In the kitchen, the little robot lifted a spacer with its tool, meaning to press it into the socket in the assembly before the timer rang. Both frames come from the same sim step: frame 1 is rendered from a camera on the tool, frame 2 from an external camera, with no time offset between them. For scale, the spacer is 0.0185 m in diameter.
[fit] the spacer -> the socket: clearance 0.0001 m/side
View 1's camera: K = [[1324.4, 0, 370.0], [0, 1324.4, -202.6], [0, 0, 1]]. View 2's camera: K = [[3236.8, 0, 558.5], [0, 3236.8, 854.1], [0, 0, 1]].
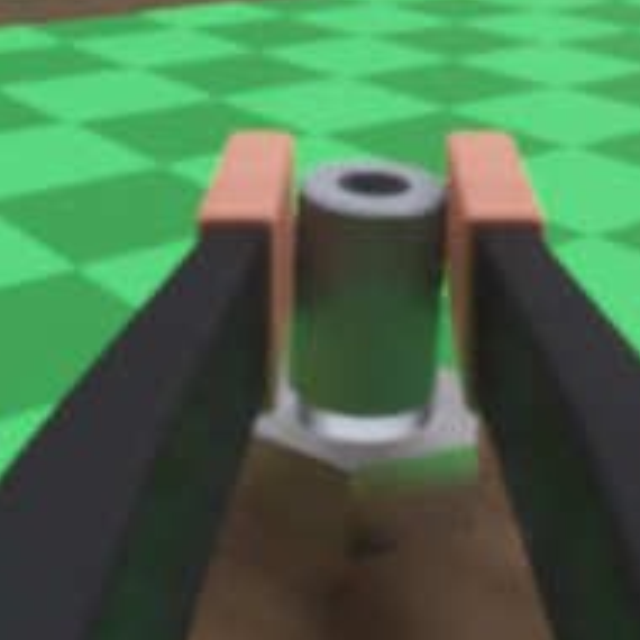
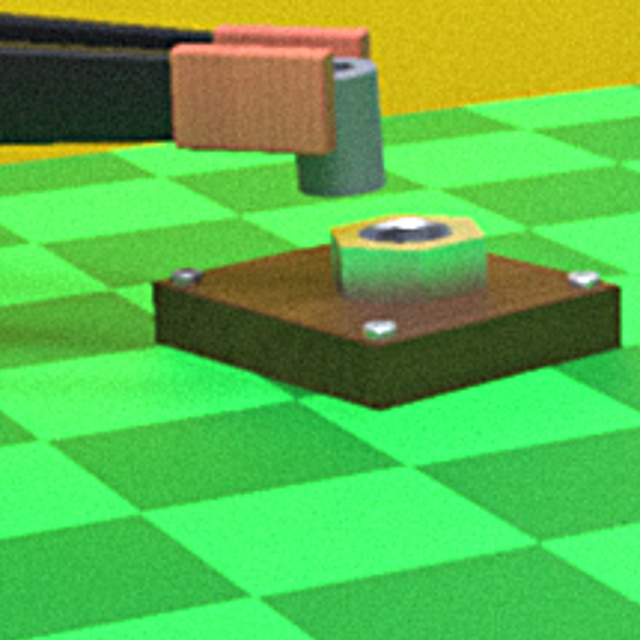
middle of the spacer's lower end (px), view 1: (361, 380)
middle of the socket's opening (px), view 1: (363, 402)
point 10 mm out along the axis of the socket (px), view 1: (365, 327)
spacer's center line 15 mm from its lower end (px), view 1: (369, 260)
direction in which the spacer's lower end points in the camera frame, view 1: [-0.06, 1.00, 0.05]
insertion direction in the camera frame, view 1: [-0.02, 1.00, 0.02]
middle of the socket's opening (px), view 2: (406, 231)
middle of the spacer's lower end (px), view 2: (342, 186)
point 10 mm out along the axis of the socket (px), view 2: (404, 183)
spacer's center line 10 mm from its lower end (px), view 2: (337, 138)
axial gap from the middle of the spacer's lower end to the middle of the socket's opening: 9 mm
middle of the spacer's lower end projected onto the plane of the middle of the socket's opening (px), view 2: (344, 229)
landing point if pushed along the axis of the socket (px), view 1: (360, 454)

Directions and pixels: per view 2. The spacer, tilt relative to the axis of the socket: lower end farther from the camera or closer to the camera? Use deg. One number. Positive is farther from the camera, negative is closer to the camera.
+2

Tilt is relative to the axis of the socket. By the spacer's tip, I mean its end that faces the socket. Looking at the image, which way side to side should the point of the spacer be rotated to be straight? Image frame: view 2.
Left

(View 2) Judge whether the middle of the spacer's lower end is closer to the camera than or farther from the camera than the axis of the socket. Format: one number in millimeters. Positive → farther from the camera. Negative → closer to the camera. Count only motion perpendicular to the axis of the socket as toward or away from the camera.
+4

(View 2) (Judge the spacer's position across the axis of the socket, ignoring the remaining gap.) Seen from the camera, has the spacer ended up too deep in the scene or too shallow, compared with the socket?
Too deep

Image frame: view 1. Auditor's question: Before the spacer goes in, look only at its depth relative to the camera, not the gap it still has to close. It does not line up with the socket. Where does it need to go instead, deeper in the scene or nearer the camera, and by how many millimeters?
Deeper in the scene, 14 mm

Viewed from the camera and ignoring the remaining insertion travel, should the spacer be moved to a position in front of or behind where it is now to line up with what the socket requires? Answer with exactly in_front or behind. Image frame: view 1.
behind
